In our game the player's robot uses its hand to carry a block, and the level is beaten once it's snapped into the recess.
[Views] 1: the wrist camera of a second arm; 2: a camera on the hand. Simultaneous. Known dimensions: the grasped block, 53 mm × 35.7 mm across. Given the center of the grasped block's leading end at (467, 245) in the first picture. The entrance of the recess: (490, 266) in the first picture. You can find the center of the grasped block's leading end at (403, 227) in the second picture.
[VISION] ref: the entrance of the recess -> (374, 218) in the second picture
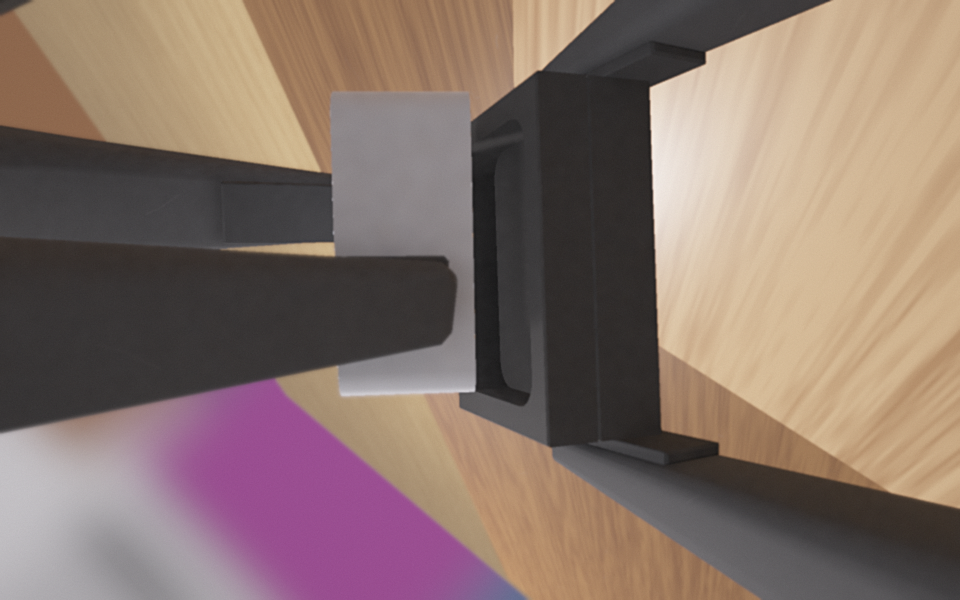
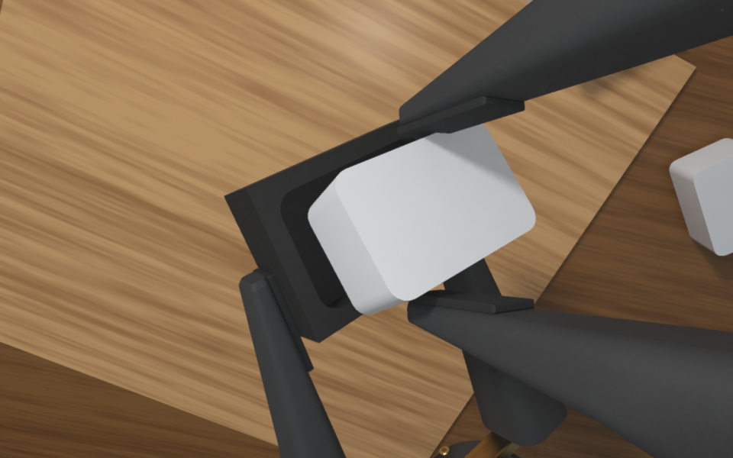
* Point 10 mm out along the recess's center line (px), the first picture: (444, 267)
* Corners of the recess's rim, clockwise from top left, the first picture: (457, 154), (523, 110), (533, 411), (465, 388)
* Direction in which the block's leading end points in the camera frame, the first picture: [1.00, -0.02, 0.08]
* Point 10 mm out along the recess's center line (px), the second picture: (392, 216)
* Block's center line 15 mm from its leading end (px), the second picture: (428, 211)
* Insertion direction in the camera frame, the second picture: [-0.50, 0.04, 0.86]
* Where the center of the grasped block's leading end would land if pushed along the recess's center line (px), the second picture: (391, 228)
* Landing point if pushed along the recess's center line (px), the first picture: (499, 245)
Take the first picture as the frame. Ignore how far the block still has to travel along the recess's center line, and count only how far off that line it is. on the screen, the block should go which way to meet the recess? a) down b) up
a
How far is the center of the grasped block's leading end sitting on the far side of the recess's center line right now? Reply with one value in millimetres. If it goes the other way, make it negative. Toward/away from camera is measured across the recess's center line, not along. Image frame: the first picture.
-5.1
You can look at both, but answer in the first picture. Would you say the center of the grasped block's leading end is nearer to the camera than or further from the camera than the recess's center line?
Nearer
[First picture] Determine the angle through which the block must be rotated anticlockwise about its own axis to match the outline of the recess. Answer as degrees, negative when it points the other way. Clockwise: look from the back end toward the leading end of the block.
+3
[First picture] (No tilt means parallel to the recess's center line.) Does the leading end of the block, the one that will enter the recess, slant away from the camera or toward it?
toward
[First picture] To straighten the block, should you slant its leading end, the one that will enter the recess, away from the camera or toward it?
away
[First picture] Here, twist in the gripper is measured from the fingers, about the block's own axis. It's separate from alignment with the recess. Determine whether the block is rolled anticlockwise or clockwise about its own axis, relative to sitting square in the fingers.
Anticlockwise
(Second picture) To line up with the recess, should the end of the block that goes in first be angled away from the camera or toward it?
toward
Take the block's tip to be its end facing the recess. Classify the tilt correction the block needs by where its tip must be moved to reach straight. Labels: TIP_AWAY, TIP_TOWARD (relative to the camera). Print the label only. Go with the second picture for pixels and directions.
TIP_TOWARD
